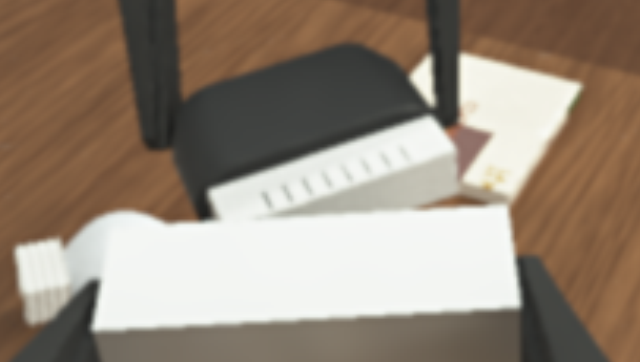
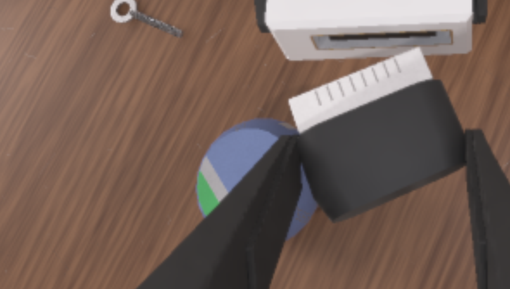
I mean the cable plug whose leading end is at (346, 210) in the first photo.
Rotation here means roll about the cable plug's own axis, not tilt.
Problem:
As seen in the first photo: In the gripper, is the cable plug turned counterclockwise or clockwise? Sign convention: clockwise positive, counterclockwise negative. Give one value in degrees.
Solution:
-1
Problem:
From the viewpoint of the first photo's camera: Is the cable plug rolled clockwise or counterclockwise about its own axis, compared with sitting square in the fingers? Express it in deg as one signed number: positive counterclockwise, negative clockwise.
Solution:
1
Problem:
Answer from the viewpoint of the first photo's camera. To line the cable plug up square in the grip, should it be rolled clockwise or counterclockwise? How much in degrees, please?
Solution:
1 degree clockwise
